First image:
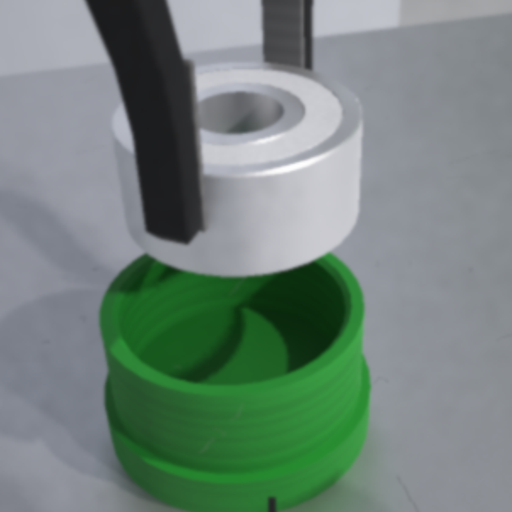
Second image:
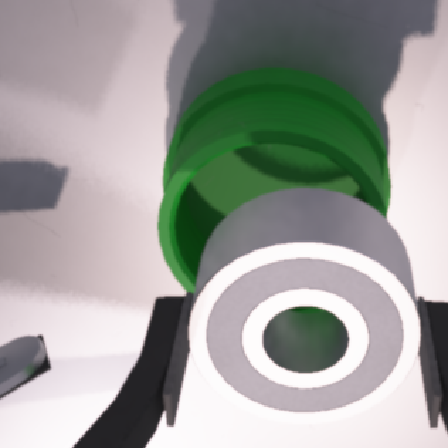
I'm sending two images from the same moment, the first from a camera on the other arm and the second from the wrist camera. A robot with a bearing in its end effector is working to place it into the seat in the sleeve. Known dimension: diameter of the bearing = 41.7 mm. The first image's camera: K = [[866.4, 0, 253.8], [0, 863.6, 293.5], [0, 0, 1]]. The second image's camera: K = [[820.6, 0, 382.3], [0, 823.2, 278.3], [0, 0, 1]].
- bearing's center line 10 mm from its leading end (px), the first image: (238, 157)
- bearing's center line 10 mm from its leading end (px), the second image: (306, 311)
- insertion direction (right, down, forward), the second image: [-0.06, -0.57, 0.82]
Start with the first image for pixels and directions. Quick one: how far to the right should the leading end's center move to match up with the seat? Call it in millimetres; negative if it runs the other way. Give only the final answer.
-3.0
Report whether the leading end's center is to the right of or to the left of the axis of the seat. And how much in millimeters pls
3.0 mm right
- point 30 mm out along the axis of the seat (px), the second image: (267, 322)
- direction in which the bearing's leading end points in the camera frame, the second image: [-0.06, -0.57, 0.82]
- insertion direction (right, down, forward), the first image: [0.04, 0.79, 0.62]
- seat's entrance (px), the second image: (274, 236)
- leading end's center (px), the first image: (241, 206)
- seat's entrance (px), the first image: (231, 302)
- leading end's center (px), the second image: (307, 281)
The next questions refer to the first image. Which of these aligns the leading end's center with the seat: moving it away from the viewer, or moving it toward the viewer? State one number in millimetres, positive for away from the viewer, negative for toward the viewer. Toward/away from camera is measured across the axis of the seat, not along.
-6.4
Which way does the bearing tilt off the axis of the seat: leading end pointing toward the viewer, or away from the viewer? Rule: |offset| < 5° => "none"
none
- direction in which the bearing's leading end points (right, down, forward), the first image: [0.04, 0.79, 0.62]
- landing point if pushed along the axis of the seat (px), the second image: (307, 237)
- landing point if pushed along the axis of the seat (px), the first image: (245, 280)
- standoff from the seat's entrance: 16.7 mm
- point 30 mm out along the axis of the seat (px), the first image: (221, 160)
